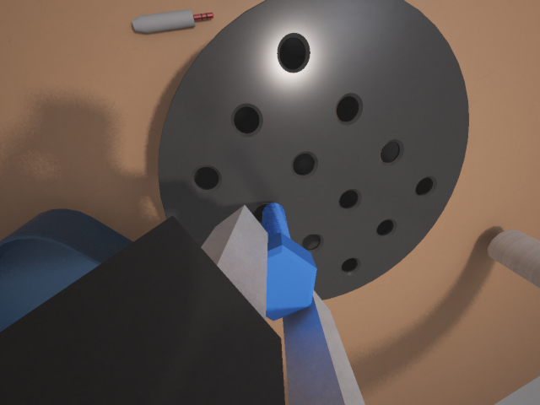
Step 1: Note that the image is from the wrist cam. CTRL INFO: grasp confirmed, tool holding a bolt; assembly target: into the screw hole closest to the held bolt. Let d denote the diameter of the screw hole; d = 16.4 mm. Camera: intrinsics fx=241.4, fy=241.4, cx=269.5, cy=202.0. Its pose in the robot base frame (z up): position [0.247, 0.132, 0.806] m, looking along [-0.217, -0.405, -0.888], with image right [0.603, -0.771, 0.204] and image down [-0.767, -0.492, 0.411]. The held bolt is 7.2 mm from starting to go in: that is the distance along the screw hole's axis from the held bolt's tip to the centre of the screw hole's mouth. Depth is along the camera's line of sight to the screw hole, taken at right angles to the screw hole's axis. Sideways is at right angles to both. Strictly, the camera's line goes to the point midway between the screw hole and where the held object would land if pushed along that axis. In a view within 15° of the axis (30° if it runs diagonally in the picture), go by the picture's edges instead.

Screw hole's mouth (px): (265, 215)
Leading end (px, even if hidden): (273, 212)
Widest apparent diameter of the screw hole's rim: 22 px
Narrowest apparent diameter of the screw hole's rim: 19 px
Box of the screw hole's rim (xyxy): [254, 205, 275, 224]
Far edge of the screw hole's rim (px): (269, 223)
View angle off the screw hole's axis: 30 degrees
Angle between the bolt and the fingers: 0 degrees
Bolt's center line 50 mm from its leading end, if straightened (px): (293, 254)
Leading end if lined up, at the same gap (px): (267, 219)
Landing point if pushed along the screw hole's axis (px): (271, 208)
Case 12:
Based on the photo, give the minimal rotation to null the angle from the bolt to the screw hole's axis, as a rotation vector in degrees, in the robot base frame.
[17, -3, 0]
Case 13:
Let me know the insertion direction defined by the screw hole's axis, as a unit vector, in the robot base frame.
[0.00, 0.00, -1.00]
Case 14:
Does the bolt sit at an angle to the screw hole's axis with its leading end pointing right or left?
Right
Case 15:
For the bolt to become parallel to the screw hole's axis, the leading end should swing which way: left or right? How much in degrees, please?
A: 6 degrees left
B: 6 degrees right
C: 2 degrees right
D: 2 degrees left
A
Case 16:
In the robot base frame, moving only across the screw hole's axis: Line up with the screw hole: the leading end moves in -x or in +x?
-x
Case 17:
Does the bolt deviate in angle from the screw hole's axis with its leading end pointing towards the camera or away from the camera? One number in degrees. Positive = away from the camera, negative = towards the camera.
16
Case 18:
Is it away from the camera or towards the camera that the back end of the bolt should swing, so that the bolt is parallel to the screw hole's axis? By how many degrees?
Away, 16 degrees
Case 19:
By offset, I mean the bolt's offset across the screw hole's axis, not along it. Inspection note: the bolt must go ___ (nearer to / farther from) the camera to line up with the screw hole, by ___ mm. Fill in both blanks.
Farther from, 3.1 mm
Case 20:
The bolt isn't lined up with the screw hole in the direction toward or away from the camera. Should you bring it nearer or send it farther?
Farther
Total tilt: 17 degrees
